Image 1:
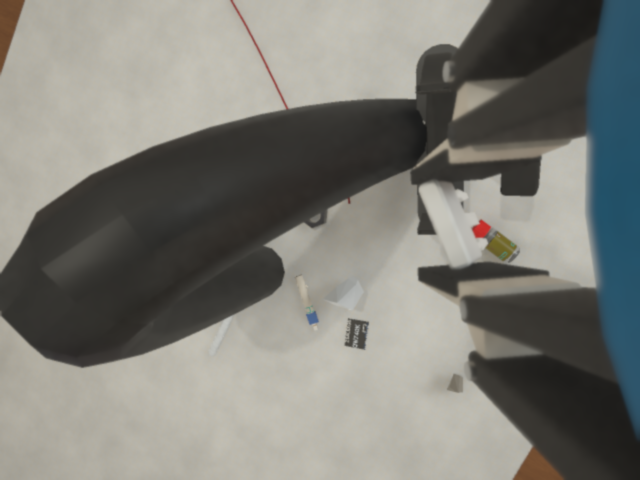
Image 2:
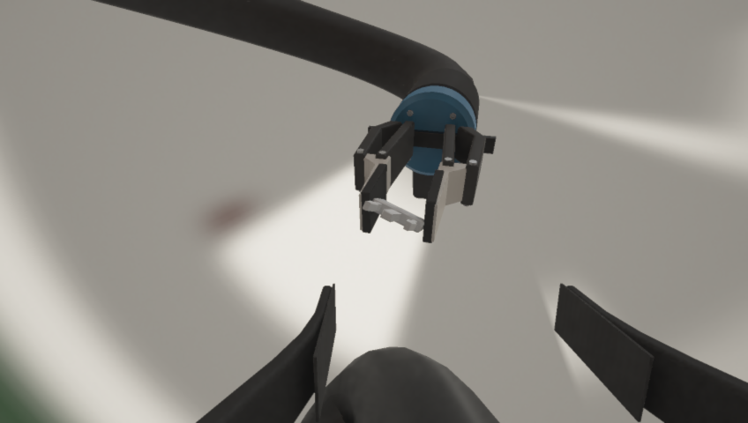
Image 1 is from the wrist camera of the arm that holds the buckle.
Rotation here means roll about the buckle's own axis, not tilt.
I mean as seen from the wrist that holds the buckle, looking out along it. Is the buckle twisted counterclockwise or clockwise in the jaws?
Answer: Counterclockwise
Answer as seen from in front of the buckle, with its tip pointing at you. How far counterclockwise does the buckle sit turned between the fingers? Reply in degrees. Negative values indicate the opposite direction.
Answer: -18
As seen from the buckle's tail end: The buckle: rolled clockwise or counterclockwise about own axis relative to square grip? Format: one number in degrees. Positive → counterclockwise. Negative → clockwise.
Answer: 18
